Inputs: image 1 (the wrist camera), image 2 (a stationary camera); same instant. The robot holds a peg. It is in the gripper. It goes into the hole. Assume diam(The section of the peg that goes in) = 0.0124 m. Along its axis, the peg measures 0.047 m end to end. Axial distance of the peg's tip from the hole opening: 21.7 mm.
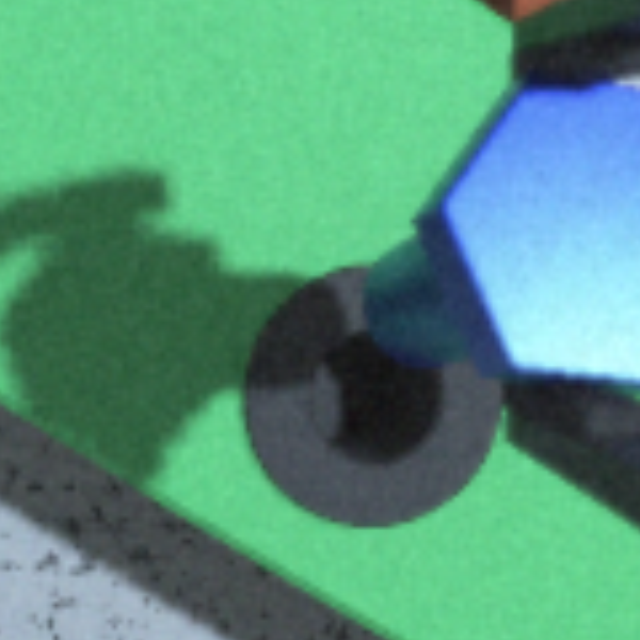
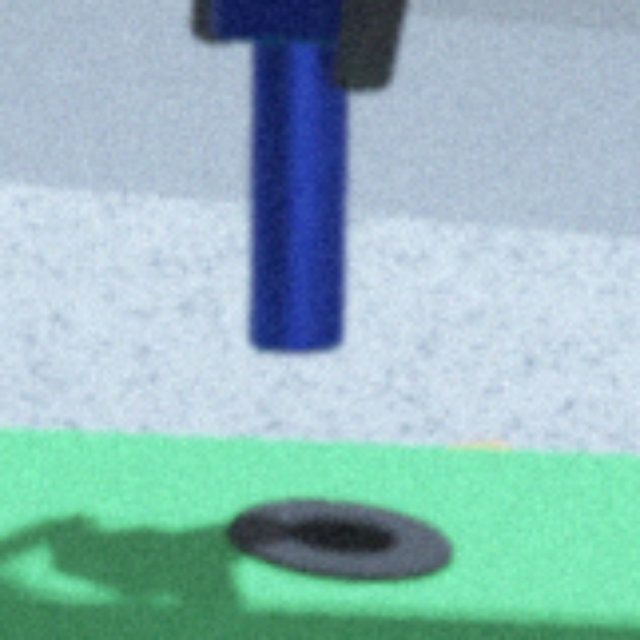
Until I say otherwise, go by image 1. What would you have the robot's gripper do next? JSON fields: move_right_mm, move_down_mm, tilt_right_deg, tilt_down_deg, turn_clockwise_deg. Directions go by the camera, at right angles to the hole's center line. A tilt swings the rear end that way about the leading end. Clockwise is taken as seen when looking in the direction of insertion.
{"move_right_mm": 0.9, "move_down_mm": 11.3, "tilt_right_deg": 0, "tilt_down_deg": 10, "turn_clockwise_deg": 0}
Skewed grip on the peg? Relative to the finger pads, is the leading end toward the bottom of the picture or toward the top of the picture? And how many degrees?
down, 10°
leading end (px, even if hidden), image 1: [424, 304]
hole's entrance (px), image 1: [377, 397]
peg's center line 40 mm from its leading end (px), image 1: [571, 243]
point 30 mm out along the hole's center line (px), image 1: [457, 432]
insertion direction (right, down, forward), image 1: [-0.21, -0.01, 0.98]
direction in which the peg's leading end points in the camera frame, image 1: [-0.21, 0.16, 0.96]
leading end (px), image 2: [296, 348]
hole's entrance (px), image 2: [340, 534]
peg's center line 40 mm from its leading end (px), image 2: [300, 31]
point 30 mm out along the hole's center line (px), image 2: [372, 309]
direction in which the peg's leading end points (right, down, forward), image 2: [0.05, 0.96, 0.27]
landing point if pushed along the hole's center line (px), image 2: [275, 508]
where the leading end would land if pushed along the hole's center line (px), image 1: [369, 292]
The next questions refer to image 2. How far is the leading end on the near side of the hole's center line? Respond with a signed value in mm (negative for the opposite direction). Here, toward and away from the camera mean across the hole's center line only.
-7.3
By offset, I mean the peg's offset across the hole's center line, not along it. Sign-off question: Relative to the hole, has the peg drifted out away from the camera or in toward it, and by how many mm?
Out away from the camera, 7.3 mm
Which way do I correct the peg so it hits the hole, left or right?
right
